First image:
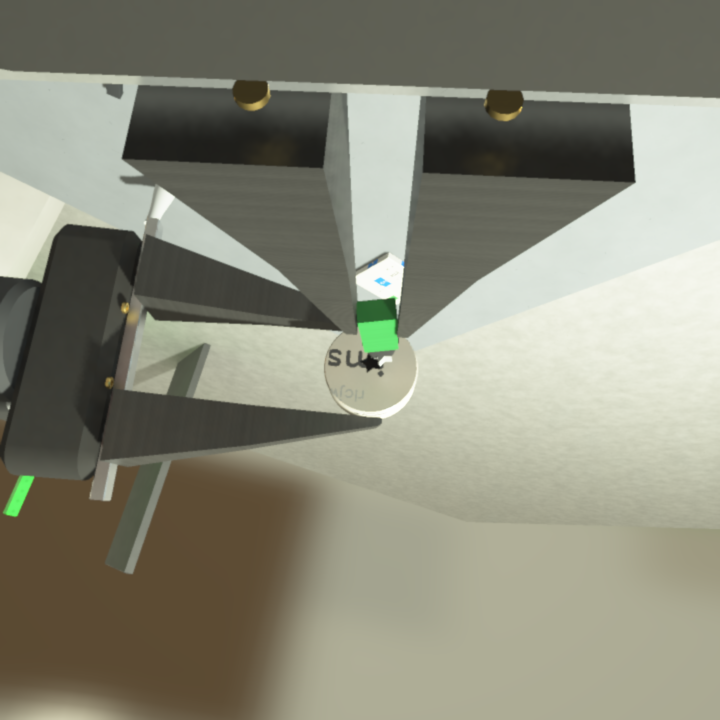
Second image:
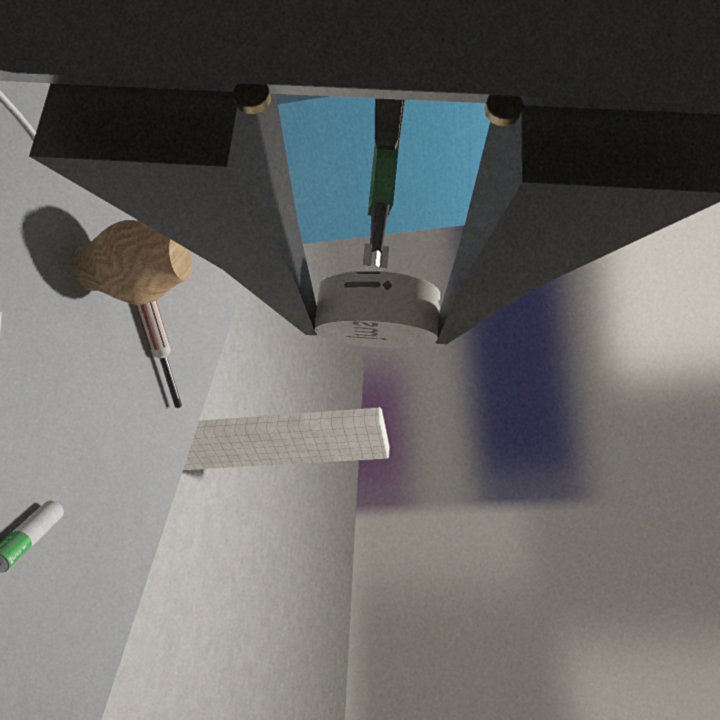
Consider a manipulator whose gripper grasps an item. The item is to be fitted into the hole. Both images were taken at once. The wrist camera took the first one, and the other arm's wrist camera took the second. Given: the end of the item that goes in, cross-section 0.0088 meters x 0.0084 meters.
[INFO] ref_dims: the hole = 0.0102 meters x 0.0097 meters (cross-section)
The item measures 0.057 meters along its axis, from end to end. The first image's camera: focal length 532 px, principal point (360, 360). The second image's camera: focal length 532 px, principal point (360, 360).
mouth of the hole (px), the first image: (371, 362)
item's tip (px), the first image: (382, 356)
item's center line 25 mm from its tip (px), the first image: (380, 339)
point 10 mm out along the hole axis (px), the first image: (371, 355)
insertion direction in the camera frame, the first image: [0.03, 0.27, 0.96]
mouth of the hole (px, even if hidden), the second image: (372, 290)
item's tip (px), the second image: (374, 268)
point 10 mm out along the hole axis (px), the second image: (374, 262)
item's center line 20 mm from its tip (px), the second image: (379, 214)
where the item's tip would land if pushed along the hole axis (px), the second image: (372, 293)
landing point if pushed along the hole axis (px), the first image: (382, 362)
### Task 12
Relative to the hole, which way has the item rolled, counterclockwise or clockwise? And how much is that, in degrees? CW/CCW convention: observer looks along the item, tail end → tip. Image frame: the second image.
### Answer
8.8 degrees counterclockwise
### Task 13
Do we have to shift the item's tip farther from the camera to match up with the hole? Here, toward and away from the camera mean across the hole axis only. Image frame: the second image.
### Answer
no
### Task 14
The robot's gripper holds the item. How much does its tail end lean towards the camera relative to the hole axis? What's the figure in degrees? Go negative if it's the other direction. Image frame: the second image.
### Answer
2.6
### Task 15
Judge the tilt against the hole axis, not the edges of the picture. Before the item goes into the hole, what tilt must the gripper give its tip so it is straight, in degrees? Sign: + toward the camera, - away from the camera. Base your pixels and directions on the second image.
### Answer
+2.6°
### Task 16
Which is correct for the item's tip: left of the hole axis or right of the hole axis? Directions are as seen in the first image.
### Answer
right
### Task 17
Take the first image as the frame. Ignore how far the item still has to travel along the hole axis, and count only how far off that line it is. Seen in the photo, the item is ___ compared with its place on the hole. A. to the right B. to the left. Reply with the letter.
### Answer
A
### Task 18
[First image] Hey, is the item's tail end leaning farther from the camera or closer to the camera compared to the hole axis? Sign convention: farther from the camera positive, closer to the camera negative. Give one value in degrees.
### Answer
-1.2
